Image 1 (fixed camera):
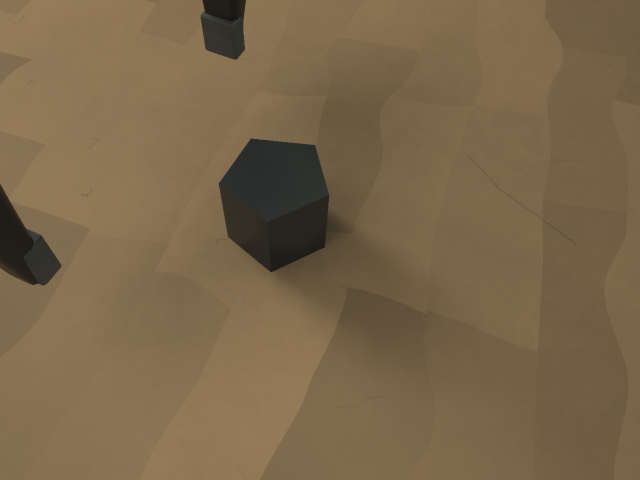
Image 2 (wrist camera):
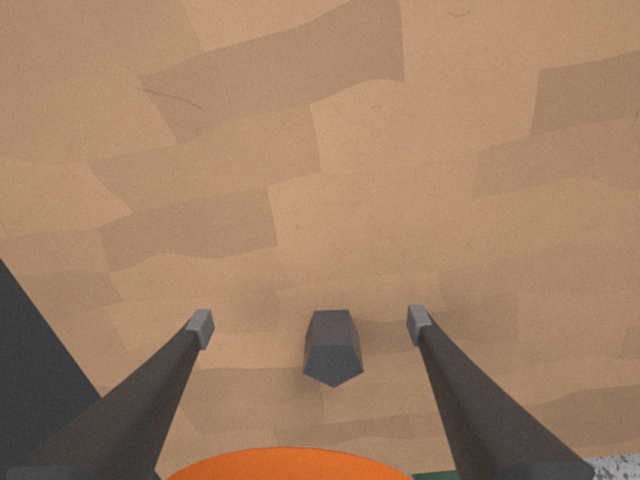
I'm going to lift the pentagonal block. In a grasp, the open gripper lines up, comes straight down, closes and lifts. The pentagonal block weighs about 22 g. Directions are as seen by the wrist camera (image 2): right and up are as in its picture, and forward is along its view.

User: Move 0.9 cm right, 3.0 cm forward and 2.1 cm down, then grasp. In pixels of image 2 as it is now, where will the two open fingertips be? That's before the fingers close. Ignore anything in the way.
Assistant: (246, 341) and (408, 338)

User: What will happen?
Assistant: It's held firmly, and lifts cleanly.
